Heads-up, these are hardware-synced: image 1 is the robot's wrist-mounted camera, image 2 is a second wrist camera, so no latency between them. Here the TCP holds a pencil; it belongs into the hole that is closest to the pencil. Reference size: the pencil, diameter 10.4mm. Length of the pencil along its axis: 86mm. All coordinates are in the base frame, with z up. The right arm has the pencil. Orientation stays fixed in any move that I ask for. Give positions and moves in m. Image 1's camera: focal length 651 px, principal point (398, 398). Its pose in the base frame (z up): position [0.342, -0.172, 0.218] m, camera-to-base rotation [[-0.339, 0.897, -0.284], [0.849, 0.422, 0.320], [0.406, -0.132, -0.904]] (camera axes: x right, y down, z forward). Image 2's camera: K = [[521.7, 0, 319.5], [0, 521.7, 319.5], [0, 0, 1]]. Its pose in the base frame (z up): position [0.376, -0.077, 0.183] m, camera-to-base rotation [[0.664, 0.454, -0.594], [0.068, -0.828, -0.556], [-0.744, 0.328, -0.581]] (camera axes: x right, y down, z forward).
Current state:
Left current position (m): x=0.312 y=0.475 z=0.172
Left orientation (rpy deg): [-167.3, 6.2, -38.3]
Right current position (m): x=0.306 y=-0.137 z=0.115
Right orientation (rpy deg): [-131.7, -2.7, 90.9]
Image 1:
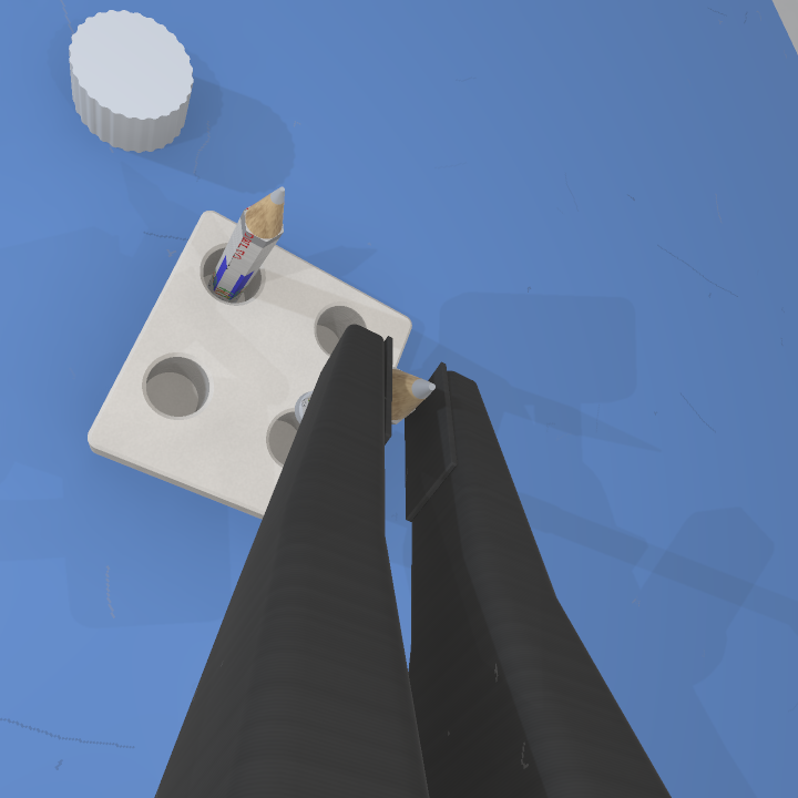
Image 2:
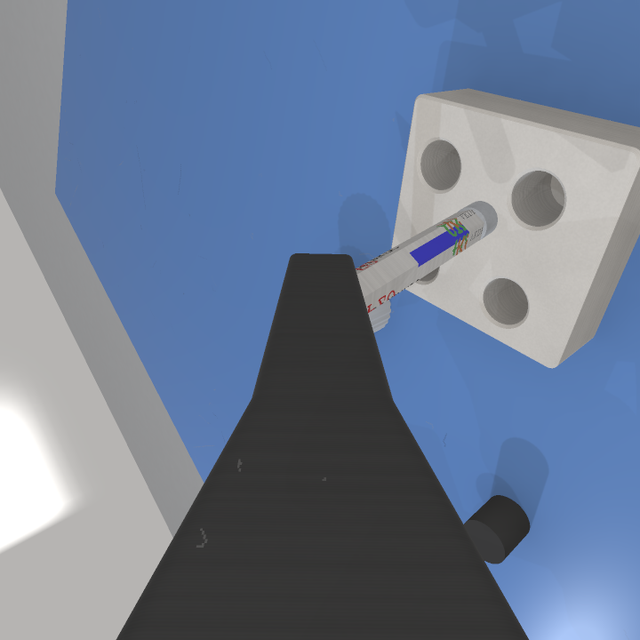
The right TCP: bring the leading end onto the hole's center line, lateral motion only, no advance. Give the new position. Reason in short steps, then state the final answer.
Now at x=0.306 y=-0.137 z=0.115
Move by x=0.006 y=0.003 z=0.000
x: 0.306 + 0.006 = 0.312
y: -0.137 + 0.003 = -0.134
z: 0.115 + 0.000 = 0.115
Answer: x=0.312 y=-0.134 z=0.115

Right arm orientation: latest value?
[-131.7, -2.7, 90.9]

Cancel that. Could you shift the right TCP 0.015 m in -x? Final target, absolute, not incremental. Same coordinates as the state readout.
x=0.291 y=-0.137 z=0.115
